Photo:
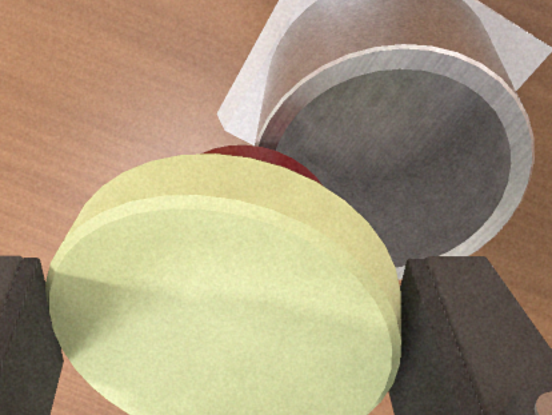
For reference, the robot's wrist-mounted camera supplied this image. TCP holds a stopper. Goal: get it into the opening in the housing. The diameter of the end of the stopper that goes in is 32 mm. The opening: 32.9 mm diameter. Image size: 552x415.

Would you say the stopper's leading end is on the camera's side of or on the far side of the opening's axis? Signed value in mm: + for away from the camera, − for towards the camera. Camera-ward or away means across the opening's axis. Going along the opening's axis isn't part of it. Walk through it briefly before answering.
Leading end at x=248, y=220, opening at x=386, y=180
Gap along the axis ≈ 1.1 mm
Pushed straight in, it lands at x=248, y=216
Its miss has a component of 37.8 px away from the camera
Scale that way ≈ 5.62 px/mm
Offset = 37.8 / 5.62 = 6.7 mm
So: +6.7

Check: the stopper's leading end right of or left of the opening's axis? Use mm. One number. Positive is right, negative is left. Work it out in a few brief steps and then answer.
Leading end at x=248, y=220, opening at x=386, y=180
Gap along the axis ≈ 1.1 mm
Pushed straight in, it lands at x=248, y=216
Its miss has a component of 135.7 px left
Scale that way ≈ 6.79 px/mm
Offset = 135.7 / 6.79 = 20.0 mm
So: -20.0

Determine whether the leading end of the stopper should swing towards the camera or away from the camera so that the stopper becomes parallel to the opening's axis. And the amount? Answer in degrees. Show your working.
If it were straight, the stopper would be seen about 36° from end-on
It's seen about 38° from end-on
Its rear end leans 38 - 36 = 2° away from the camera, so its leading end points towards the camera
So: Away, 2°

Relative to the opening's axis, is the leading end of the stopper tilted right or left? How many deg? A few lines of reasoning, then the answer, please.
Leading end at x=248, y=220
20 mm back along its center line: x=223, y=311
If it were straight, that would be at x=233, y=309
The difference has a component of 10.1 px left
At about 7.55 px/mm, that's 10.1 / 7.55 = 1.3 mm
Its rear end leans asin(1.3 / 20) = 4° that way, so its leading end points right
So: Right, 4°
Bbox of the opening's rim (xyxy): [272, 70, 510, 268]
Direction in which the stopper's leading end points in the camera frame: [0.21, -0.67, 0.71]
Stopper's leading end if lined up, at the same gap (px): x=386, y=184
